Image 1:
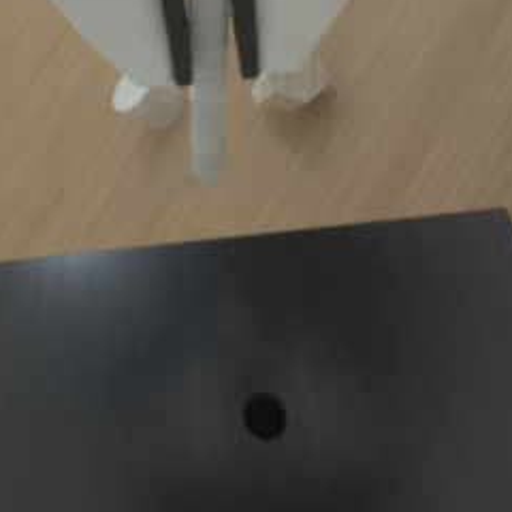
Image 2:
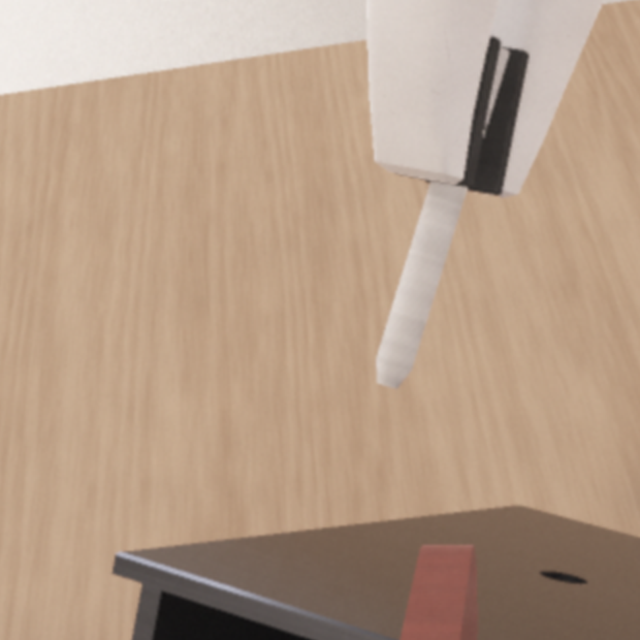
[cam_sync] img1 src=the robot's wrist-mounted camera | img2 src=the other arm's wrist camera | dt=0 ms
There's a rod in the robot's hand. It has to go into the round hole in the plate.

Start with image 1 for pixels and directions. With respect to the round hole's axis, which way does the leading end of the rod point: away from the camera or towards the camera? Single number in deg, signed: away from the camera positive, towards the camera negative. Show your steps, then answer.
If it were straight, the rod would be seen about 37° from end-on
It's seen about 33° from end-on
Its rear end leans 37 - 33 = 4° towards the camera, so its leading end points away from the camera
Final answer: 4
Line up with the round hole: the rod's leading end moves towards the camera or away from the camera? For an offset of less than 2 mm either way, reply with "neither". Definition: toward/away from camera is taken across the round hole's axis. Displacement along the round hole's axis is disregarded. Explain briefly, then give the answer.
Image 1: leading end at (207, 178), round hole at (264, 415)
Image 2: leading end at (387, 385), round hole at (563, 577)
Let g be the gap along the axis, d the offset away from image 1's camera, and s the offset to the right in image 1
s ≈ -4.5 mm
In image 1 it looks 37.2 mm out along the axis: 0.3 g + 0.95 d + 0.06 s = 37.2
In image 2 it looks 22.8 mm out along the axis: 0.98 g + 0.07 d + 0.17 s = 22.8
Solving: g = 21.7 mm, d = 32.6 mm
Final answer: Towards
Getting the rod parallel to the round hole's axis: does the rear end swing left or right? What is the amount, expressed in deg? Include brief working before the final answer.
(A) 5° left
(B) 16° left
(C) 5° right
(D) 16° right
Leading end at (207, 178)
30 mm back along its center line: (208, 66)
If it were straight, that would be at (189, 58)
The difference has a component of 18.1 px right
At about 6.64 px/mm, that's 18.1 / 6.64 = 2.7 mm
Its rear end leans asin(2.7 / 30) = 5° that way, so its leading end points left
Final answer: A
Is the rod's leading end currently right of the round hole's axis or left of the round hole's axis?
Left
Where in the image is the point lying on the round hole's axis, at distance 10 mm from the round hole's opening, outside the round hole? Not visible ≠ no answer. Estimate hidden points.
(262, 392)
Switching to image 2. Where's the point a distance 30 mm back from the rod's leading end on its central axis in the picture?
(445, 195)
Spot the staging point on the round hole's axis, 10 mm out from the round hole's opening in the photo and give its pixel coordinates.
(577, 510)
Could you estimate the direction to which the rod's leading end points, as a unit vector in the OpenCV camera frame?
[-0.29, 0.96, 0.00]
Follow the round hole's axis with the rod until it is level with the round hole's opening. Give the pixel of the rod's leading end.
(360, 525)
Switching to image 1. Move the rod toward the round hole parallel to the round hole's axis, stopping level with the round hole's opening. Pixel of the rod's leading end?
(217, 241)
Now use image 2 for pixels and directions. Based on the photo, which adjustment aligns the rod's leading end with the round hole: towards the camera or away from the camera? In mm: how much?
Towards, 10.4 mm
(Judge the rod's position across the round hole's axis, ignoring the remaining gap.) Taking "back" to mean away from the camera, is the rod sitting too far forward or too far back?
too far back
